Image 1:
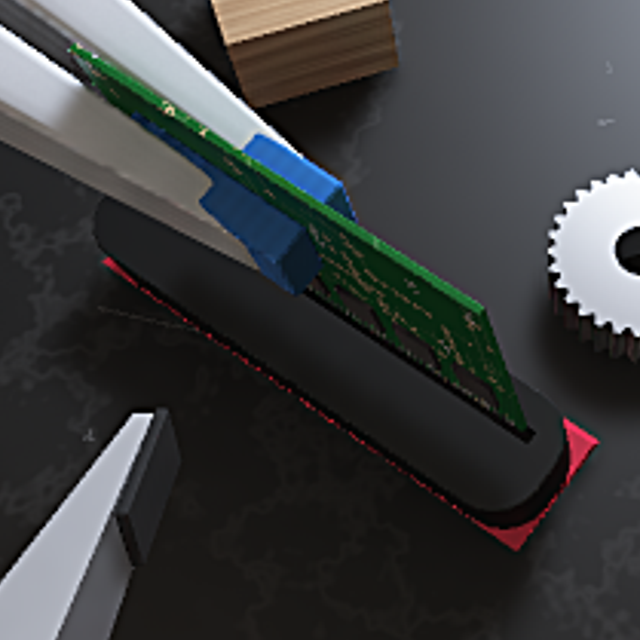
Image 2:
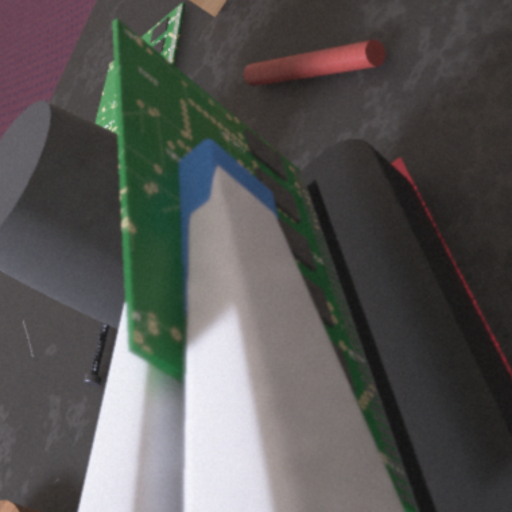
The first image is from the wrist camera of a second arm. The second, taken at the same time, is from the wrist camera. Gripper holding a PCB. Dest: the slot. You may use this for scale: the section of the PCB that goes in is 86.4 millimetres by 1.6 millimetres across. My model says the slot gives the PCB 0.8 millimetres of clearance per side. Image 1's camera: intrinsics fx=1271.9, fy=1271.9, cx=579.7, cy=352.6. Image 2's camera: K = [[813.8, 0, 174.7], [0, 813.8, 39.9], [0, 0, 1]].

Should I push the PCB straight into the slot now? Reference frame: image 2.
Yes. It's lined up and straight, so slide it straight in.
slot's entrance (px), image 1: [364, 326]
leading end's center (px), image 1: [356, 316]
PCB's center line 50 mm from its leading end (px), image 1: [289, 209]
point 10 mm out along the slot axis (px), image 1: [353, 308]
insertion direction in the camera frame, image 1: [0.06, 0.34, 0.94]
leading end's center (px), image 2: [343, 306]
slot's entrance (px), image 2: [360, 320]
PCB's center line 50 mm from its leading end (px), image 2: [174, 180]
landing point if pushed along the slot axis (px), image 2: [361, 319]
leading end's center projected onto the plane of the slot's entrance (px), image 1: [363, 326]
